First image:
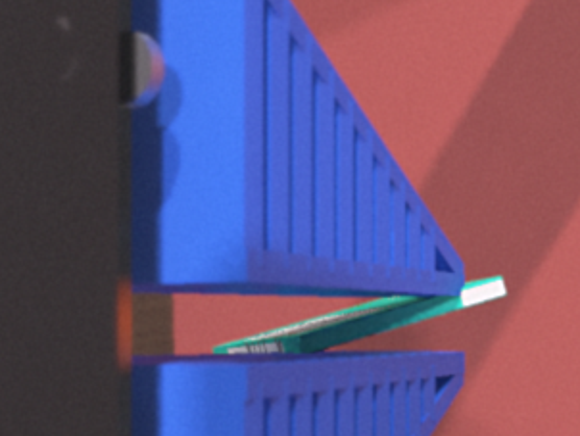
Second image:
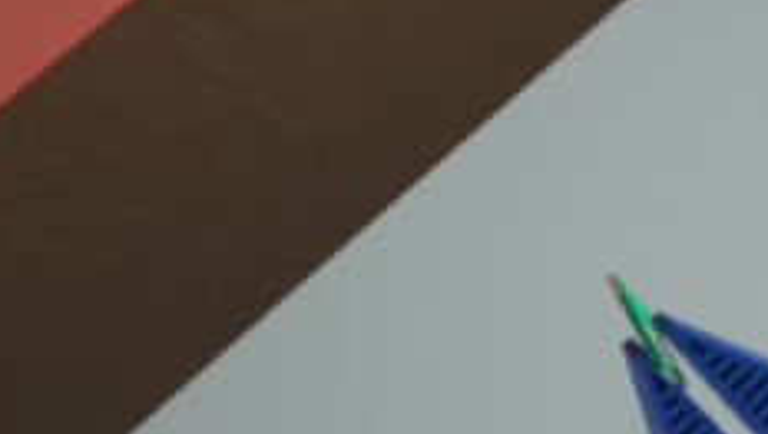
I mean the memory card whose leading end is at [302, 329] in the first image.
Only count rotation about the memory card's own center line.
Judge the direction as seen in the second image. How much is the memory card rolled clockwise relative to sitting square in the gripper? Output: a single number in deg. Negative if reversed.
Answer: 15.2

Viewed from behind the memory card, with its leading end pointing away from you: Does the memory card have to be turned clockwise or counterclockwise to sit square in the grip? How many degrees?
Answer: 15.2° clockwise

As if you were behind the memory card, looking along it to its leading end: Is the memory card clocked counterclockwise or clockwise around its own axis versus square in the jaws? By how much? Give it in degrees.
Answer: 15.2° counterclockwise

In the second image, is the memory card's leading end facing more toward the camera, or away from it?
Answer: toward

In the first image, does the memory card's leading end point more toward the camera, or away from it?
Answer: away

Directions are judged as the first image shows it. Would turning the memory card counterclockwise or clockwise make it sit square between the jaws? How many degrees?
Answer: 15.2° clockwise
